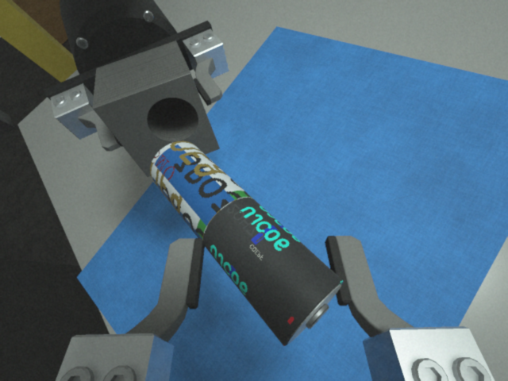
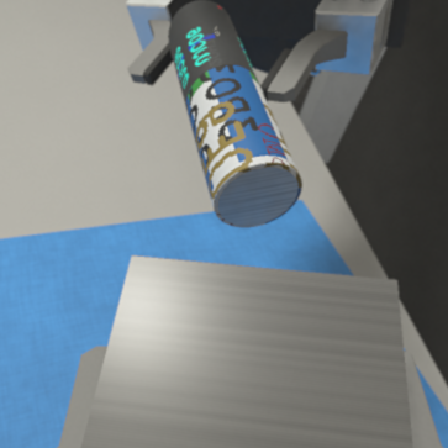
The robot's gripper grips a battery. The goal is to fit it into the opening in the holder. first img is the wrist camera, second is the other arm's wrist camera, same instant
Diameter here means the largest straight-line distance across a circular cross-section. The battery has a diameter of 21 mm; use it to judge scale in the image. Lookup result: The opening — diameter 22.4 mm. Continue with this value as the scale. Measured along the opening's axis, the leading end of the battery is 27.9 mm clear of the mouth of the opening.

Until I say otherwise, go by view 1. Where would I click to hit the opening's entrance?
[173, 121]
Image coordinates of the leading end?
[176, 165]
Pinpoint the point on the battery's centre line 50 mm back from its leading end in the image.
[261, 256]
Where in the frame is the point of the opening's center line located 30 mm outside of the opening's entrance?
[185, 163]
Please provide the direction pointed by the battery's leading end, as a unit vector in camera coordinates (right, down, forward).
[-0.64, -0.57, 0.51]
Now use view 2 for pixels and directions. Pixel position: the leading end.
[258, 199]
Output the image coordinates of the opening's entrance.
[228, 307]
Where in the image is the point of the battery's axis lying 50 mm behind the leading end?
[213, 73]
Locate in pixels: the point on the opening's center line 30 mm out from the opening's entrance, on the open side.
[243, 188]
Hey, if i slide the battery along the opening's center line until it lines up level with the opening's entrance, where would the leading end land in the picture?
[247, 311]
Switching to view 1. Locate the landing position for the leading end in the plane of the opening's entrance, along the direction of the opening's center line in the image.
[166, 125]
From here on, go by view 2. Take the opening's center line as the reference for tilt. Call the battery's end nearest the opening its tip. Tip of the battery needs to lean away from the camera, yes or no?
Yes
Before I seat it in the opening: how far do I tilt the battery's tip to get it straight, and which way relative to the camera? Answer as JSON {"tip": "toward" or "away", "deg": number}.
{"tip": "away", "deg": 4}
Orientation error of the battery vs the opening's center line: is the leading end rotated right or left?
Right
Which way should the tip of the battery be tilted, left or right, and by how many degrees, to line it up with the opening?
Left, 19 degrees
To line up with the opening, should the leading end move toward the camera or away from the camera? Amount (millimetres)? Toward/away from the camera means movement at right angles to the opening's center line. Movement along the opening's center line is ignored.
Toward, 0.8 mm
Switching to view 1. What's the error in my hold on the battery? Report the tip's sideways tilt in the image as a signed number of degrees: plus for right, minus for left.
-20°
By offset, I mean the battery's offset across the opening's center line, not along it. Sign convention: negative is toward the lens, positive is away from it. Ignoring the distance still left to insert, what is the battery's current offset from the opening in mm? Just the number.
1.7
